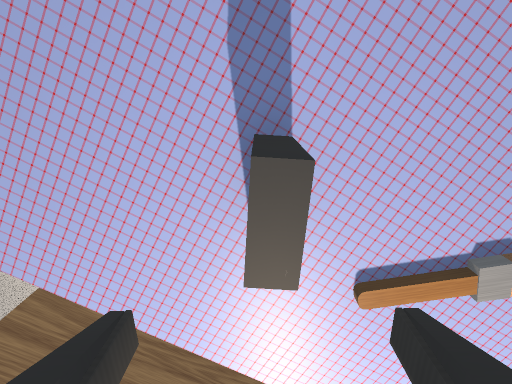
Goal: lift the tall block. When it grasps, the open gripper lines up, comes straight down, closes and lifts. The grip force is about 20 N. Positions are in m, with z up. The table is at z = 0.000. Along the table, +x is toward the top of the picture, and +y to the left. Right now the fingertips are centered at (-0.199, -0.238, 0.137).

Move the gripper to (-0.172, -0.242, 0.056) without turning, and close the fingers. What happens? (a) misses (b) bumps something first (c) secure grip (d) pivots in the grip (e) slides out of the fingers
c

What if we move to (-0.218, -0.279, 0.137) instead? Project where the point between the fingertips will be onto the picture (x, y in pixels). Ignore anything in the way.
(402, 377)

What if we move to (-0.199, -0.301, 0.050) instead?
(370, 208)

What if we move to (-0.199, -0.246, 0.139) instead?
(295, 331)

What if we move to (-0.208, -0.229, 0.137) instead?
(232, 349)
